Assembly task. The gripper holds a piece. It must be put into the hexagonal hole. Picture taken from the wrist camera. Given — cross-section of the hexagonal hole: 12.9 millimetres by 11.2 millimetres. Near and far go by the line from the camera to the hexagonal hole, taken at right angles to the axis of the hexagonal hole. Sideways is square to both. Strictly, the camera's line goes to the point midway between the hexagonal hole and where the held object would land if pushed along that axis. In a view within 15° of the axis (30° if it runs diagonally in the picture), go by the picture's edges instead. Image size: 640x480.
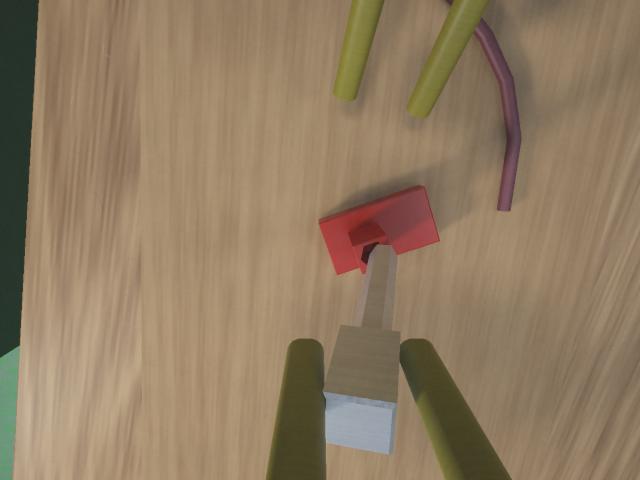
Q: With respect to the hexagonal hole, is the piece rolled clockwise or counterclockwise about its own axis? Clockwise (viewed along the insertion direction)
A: Clockwise
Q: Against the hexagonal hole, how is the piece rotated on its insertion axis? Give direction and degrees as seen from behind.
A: Clockwise 19°
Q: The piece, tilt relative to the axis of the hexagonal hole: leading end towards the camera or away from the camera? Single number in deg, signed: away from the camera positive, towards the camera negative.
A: -5
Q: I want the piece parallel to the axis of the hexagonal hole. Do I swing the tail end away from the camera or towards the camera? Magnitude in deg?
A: Towards, 5°
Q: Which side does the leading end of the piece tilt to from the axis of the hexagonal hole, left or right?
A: Right
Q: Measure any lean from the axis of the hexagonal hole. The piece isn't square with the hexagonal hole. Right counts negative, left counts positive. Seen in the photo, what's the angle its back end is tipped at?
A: 17°
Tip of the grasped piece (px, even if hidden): [383, 255]
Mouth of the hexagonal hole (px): [374, 255]
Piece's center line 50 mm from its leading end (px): [373, 325]
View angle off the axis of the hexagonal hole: 17°
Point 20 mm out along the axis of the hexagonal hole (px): [381, 268]
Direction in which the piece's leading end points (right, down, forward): [0.22, -0.42, 0.88]
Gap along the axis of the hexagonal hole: 4.0 mm
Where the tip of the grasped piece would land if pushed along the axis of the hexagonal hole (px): [382, 252]
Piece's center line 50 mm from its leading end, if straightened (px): [409, 296]
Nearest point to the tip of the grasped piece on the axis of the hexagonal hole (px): [375, 257]
